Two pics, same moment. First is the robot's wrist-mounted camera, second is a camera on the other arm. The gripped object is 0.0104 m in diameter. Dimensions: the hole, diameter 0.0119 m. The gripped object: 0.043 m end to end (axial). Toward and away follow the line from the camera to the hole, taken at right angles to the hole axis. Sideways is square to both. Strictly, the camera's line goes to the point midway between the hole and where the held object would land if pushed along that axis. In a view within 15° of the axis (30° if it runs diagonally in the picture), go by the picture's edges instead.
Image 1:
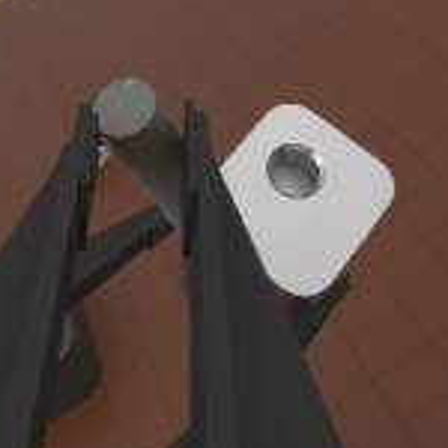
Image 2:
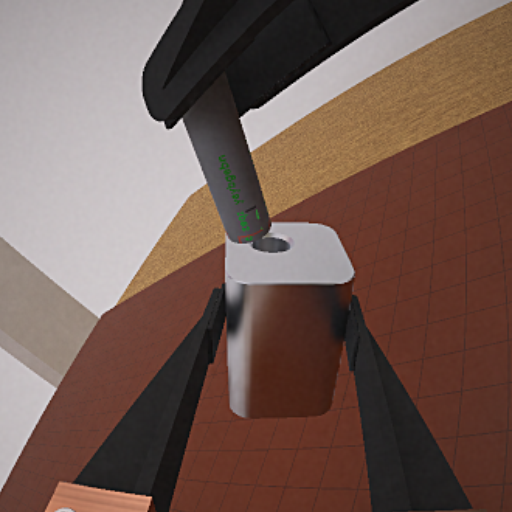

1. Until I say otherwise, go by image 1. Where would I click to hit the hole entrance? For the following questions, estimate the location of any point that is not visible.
(296, 170)
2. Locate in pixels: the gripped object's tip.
(195, 212)
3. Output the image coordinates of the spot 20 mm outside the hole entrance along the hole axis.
(314, 129)
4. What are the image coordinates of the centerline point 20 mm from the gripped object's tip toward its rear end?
(167, 169)
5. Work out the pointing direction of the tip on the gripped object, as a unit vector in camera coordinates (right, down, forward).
[0.39, 0.41, 0.82]
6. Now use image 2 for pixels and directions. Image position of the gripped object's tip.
(249, 228)
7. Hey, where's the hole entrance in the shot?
(271, 242)
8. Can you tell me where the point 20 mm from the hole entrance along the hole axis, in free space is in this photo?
(273, 179)
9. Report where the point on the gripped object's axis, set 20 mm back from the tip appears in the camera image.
(223, 152)
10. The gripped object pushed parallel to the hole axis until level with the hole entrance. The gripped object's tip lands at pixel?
(248, 294)
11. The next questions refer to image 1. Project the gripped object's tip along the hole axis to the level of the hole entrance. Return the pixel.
(188, 243)
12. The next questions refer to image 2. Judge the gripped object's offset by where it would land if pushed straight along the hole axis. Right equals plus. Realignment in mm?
5.9 mm
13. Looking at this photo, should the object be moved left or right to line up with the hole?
It should be moved right.
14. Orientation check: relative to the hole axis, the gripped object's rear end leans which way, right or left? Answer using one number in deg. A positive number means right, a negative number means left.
-15
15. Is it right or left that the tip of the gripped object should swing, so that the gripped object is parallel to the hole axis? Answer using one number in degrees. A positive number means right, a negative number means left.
-15
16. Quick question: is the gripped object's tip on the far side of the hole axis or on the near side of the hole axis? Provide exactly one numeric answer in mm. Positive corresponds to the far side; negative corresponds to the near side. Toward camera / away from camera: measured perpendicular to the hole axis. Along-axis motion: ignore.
-30.4
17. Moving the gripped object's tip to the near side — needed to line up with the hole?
no
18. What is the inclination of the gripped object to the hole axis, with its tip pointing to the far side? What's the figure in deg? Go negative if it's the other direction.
13
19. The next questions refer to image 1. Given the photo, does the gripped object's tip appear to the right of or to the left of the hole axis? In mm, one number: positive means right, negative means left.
-17.1
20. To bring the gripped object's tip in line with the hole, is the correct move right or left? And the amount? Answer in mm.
right, 17.1 mm
